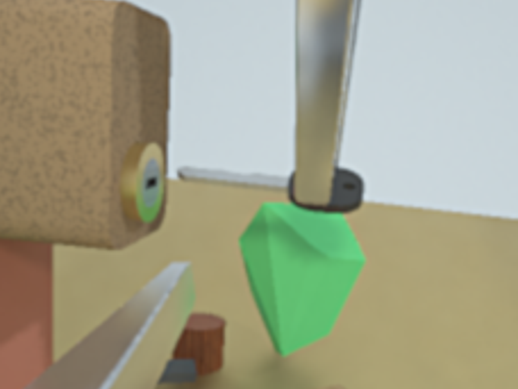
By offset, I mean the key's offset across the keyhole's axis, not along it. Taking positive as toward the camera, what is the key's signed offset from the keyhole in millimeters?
-21.2 mm
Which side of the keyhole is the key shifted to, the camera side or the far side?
The far side, 21.2 mm.
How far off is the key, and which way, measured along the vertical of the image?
4.0 mm toward the top
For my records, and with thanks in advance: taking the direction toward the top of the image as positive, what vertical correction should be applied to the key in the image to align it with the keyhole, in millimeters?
-4.0 mm
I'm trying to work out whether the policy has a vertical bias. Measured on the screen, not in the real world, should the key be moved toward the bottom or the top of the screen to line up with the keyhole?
Bottom
